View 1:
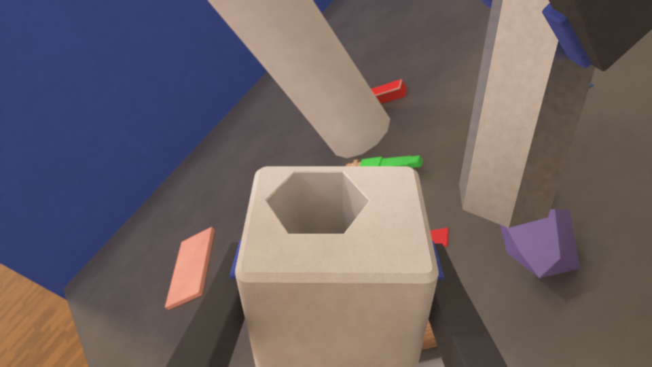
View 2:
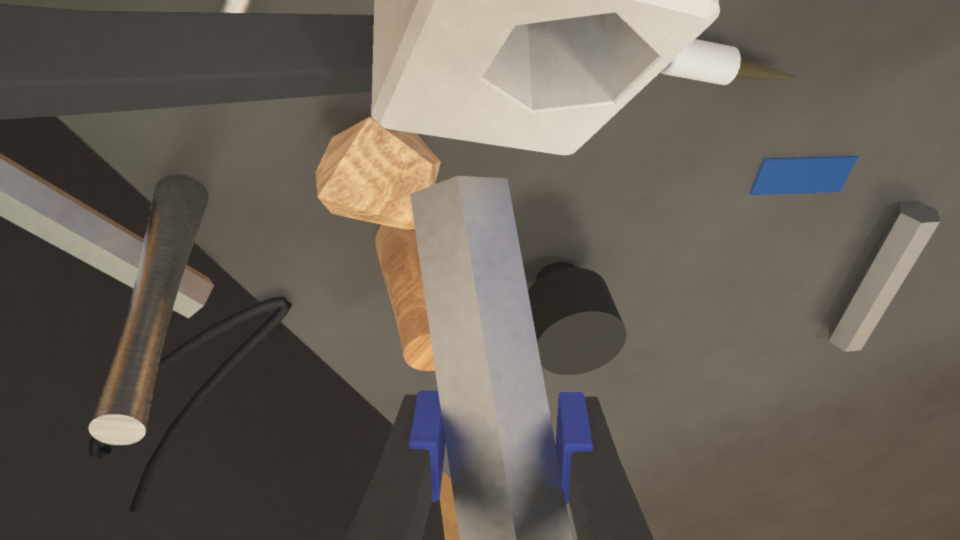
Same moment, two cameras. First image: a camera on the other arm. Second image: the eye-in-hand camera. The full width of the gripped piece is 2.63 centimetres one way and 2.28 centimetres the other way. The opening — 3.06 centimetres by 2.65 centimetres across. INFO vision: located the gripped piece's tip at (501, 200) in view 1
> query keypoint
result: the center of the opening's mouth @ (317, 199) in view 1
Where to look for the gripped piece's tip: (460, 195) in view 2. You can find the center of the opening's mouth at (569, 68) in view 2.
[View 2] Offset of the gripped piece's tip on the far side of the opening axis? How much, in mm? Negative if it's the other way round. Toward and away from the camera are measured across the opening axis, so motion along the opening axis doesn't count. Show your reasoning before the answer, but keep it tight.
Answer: View 2: leading end at (460, 195), opening at (569, 68)
View 1: leading end at (501, 200), opening at (317, 199)
Let g be the gap along the axis, d the offset away from view 2's camera, and s the offset to the right in view 2
s ≈ -22.9 mm
In view 2 it looks 26.4 mm out along the axis: 0.84 g + 0.54 d + 0.06 s = 26.4
In view 1 it looks 53.0 mm across the axis (right is positive): 0.94 d - 0.34 s = 53.0
Solving: g = 2.1 mm, d = 48.1 mm
Final answer: 48.1

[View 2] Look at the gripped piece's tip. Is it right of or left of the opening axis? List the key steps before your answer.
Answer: Leading end at (460, 195), opening at (569, 68)
Gap along the axis ≈ 2.1 mm
Pushed straight in, it lands at (459, 187)
Its miss has a component of 110.7 px left
Scale that way ≈ 4.83 px/mm
Offset = 110.7 / 4.83 = 22.9 mm
Final answer: left

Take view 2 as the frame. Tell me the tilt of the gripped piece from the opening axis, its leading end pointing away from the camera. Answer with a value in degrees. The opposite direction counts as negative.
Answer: -4

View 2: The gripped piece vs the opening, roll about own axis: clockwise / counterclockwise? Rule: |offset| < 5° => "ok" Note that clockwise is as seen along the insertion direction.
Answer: counterclockwise
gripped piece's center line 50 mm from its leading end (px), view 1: (544, 22)
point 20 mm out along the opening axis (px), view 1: (315, 145)
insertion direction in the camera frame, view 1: [0.01, 0.76, 0.65]
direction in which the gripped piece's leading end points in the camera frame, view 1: [0.00, 0.85, 0.53]
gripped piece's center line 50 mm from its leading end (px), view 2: (494, 405)
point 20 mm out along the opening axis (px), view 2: (576, 174)
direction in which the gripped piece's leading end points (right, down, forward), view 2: [-0.16, -0.96, 0.24]
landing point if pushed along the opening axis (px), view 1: (499, 205)
